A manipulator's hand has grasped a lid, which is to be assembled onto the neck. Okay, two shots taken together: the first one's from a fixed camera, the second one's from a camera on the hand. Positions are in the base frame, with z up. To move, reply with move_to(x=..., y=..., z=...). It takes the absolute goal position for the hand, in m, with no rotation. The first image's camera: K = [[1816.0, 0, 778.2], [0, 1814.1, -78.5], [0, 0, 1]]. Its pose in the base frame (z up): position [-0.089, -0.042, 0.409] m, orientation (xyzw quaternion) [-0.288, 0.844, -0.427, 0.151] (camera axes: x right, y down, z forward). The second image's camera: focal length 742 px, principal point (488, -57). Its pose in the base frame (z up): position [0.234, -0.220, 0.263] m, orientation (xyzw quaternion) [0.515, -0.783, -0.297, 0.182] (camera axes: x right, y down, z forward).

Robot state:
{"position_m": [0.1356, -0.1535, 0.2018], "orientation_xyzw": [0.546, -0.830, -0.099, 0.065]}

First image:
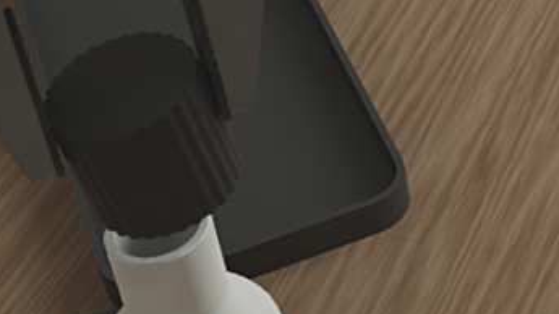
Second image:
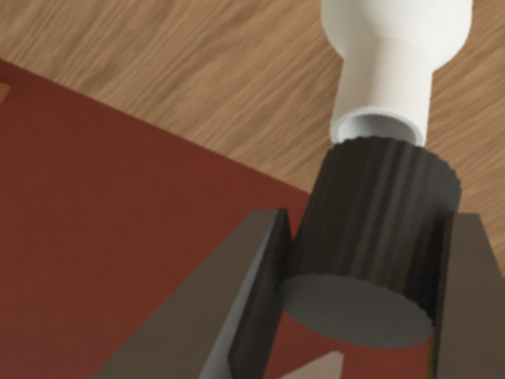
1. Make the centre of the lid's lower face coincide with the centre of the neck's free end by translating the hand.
move_to(x=0.1369, y=-0.1498, z=0.1933)
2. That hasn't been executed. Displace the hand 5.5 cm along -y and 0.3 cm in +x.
move_to(x=0.1386, y=-0.2085, z=0.2018)
